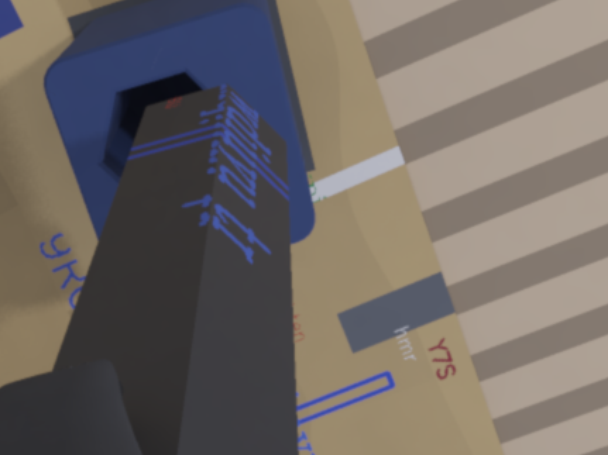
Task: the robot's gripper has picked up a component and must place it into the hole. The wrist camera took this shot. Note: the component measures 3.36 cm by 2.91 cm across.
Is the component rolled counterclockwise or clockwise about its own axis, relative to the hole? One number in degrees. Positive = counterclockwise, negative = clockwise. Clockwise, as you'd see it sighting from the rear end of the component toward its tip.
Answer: 0
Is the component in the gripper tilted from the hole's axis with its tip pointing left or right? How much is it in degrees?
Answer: right, 1 deg
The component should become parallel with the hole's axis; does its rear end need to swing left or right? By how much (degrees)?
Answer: right, 1 deg
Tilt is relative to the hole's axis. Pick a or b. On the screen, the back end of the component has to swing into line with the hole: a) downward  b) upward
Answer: b
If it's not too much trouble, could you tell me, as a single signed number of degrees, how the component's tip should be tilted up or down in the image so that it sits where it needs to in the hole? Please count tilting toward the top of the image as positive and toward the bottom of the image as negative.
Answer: -4°
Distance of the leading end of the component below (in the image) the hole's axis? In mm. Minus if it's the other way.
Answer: -5
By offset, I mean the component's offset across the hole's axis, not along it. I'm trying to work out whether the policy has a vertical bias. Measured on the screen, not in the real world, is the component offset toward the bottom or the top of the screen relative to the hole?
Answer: Top
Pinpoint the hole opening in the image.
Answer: [168, 143]
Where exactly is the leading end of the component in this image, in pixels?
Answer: [207, 161]
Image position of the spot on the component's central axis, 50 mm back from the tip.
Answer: [190, 268]
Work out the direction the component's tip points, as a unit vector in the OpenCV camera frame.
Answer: [0.07, -0.56, 0.82]
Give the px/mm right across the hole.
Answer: 4.2
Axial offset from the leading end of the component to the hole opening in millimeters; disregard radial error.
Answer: 32 mm
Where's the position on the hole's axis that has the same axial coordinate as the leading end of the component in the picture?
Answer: [158, 182]
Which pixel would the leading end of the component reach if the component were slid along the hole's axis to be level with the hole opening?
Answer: [211, 124]
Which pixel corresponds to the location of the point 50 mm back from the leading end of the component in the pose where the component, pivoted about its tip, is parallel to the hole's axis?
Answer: [196, 246]
